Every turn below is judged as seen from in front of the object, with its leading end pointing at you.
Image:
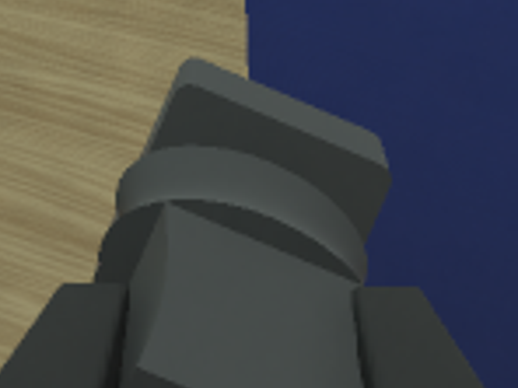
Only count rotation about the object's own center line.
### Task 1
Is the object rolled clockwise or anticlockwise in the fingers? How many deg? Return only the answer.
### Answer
23° anticlockwise
